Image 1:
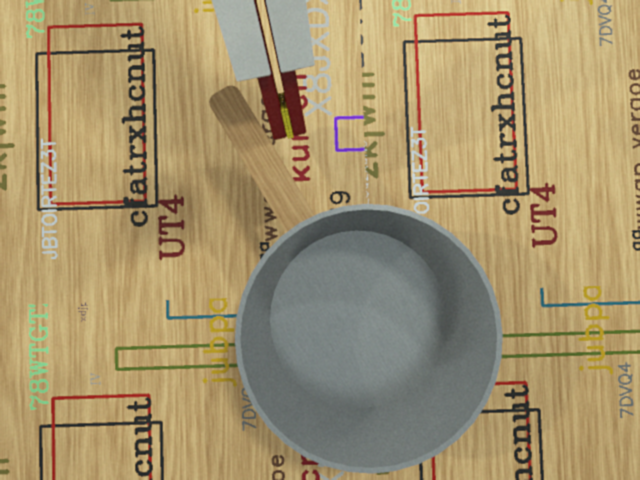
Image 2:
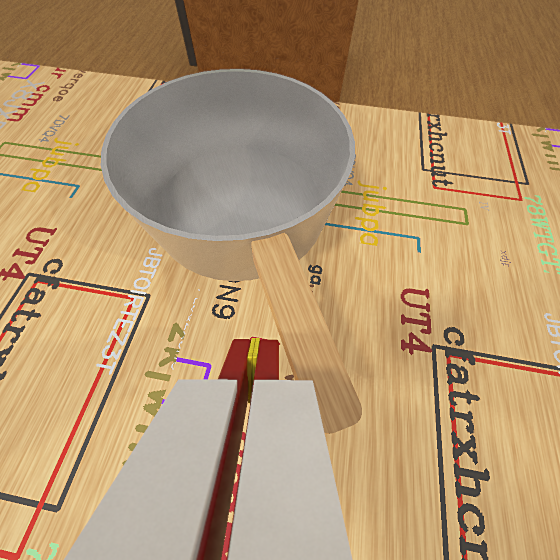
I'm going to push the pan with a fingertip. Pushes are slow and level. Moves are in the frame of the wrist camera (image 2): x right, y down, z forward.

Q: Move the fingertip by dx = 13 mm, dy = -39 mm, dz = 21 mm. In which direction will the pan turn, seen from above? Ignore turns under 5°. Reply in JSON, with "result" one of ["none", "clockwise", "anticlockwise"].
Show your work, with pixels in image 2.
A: The push goes from [255, 358] to [282, 279].
In image 2, it goes mostly up.
The center of mass is at [239, 190]. Projected to the push's height, it's at [235, 160].
The push's line passes right of the center of mass.
Pushing up, right of the center of mass, turns it counterclockwise.
Answer: {"result": "anticlockwise"}
